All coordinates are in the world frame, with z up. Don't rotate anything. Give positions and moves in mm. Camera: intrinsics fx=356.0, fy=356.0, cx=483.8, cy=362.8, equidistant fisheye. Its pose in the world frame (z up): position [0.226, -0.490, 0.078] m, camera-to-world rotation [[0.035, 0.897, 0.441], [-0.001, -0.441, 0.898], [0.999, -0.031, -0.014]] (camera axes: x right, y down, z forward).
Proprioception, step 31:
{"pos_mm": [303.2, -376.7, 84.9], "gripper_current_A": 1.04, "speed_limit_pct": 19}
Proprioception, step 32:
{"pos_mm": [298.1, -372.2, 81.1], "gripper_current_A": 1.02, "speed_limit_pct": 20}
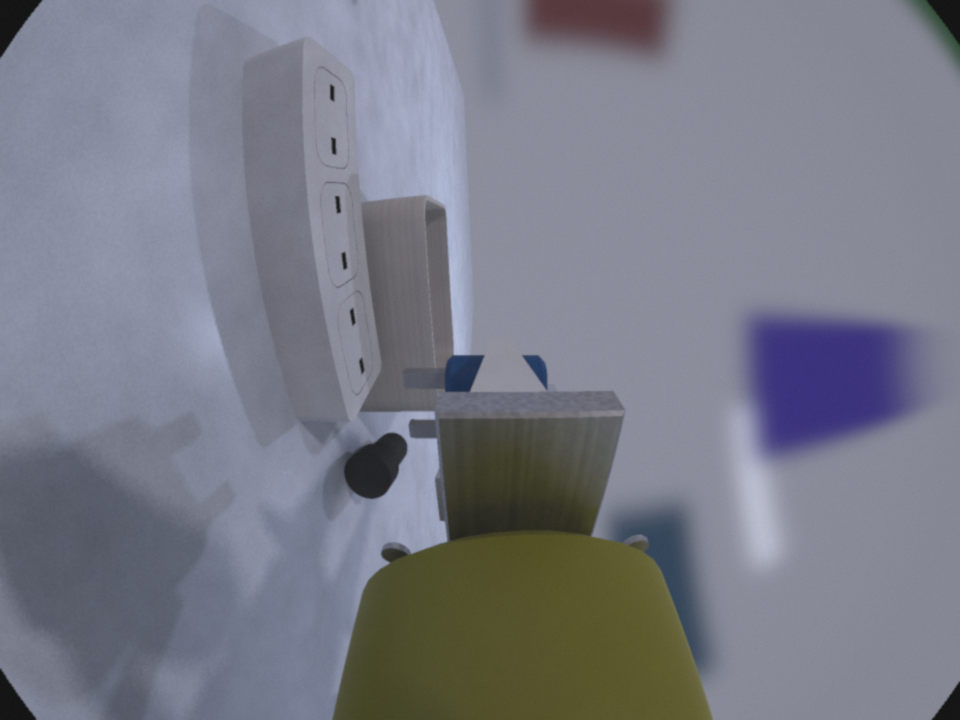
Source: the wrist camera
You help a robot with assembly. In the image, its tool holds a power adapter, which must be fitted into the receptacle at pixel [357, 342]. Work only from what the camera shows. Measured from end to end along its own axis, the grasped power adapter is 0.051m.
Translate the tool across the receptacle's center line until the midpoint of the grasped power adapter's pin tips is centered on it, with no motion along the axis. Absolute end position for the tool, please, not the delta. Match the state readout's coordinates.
[279.5, -353.4, 81.1]
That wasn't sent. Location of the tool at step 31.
[303.2, -376.7, 84.9]
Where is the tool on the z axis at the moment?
81.1
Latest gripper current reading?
1.02 A
